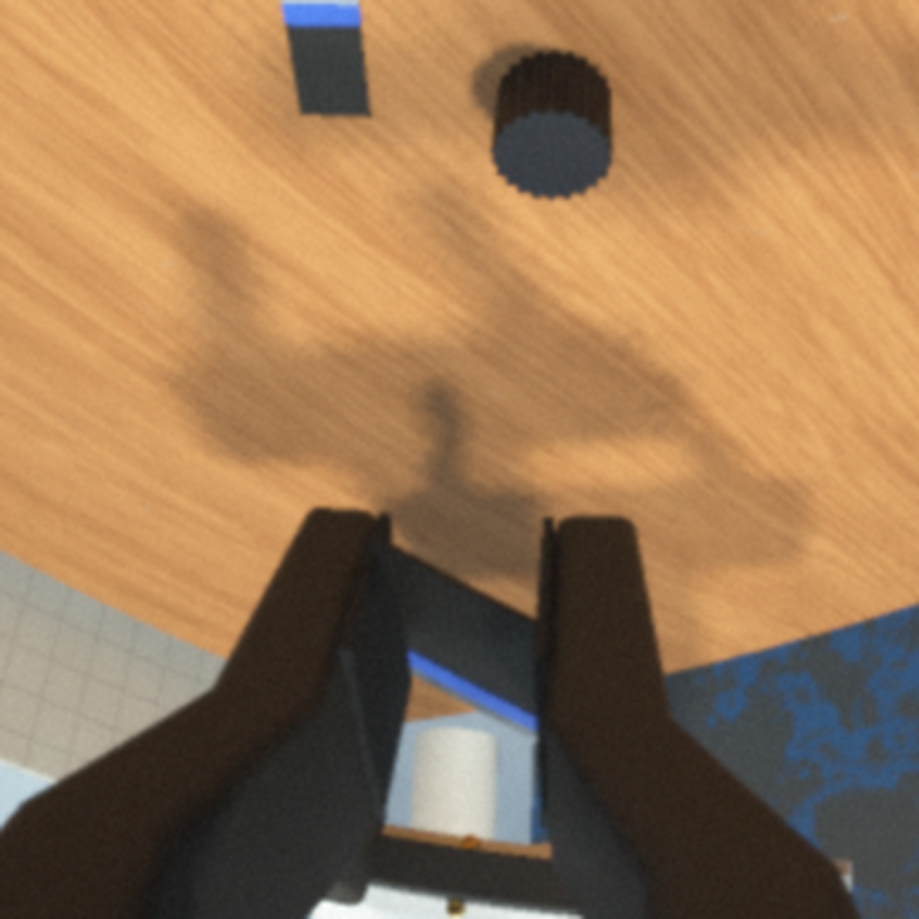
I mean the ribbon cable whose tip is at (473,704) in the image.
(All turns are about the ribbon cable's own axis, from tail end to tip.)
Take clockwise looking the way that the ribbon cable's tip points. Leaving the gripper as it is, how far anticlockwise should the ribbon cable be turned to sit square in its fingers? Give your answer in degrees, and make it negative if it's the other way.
+26.6
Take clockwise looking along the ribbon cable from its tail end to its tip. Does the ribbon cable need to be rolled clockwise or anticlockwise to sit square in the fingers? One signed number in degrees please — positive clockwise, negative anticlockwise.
-26.6
